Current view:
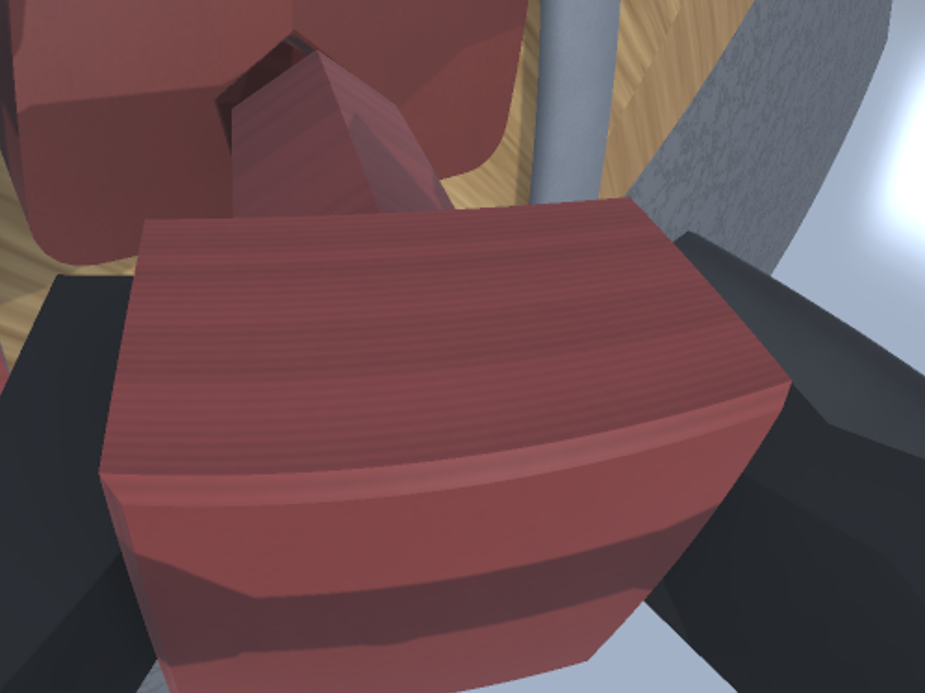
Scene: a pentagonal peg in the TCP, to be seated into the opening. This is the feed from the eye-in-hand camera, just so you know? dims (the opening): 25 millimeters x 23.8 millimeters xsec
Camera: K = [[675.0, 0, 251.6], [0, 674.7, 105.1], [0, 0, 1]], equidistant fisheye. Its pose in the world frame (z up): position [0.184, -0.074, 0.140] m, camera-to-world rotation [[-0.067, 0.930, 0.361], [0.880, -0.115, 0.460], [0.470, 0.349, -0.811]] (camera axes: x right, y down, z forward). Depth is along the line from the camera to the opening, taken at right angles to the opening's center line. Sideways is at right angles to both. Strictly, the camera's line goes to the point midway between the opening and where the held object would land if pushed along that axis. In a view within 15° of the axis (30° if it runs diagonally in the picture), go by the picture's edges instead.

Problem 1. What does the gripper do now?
Tilt the pentagonal peg's tail end 16 degrees up in the image and 21 degrees away from the camera, pivoting on its leading end. Roll it 3 degrees clockwise, as seen from its tail end. Then guide it straight in.
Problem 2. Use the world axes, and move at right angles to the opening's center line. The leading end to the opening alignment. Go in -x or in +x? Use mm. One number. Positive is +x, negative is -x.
0.0
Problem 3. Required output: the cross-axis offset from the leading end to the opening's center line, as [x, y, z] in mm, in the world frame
[0.0, 0.0, 0.0]
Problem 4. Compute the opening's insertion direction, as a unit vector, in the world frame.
[0.00, 0.00, -1.00]
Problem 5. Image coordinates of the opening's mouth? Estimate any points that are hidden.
(288, 113)
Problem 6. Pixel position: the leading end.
(314, 131)
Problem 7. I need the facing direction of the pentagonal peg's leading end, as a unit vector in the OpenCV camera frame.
[-0.03, -0.38, 0.92]
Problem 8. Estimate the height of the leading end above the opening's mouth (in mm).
7.7 mm
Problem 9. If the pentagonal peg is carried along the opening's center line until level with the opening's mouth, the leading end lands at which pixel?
(288, 113)
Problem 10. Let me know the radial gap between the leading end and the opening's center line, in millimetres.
0.0 mm
